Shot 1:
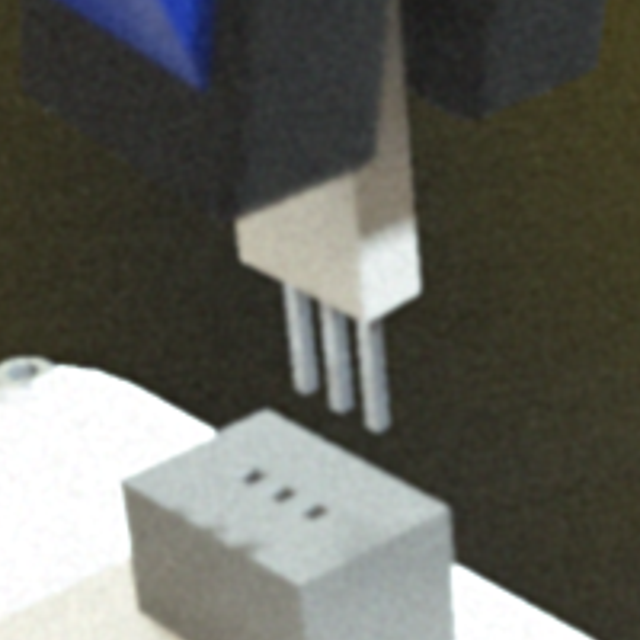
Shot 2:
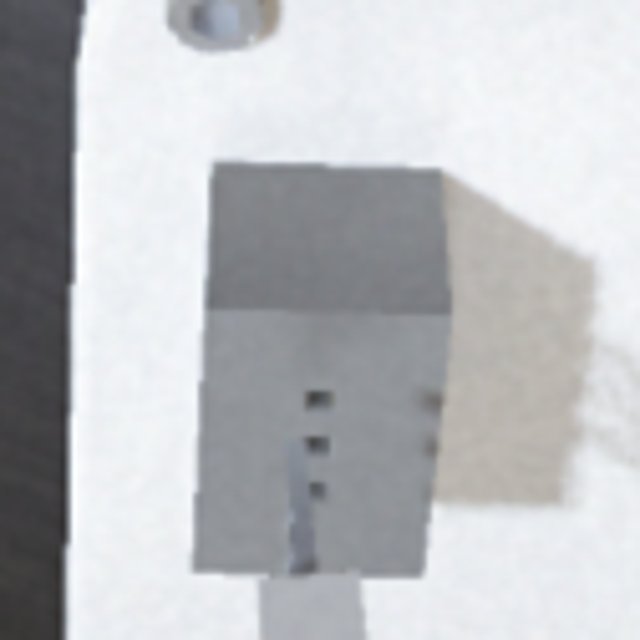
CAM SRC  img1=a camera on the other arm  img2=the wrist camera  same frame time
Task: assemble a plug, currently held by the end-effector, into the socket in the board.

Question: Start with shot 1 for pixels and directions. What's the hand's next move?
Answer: Tilt the plug's tail end 5° further from the camera, pivoting on its tip. Twist it 4° clockwise, as seen from its tail end. Shift the plug 3.5 mm to the left and 2.8 mm further from the camera. Then slide it straight in.
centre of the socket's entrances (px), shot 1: (281, 493)
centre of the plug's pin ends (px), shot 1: (342, 406)
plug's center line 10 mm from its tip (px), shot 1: (325, 233)
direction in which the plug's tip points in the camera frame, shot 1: [-0.01, 0.79, 0.62]
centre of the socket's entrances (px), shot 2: (318, 448)
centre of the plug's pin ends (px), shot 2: (296, 500)
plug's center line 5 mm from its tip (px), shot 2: (305, 607)
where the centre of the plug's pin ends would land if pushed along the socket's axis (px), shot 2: (296, 369)
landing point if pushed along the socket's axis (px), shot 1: (352, 515)
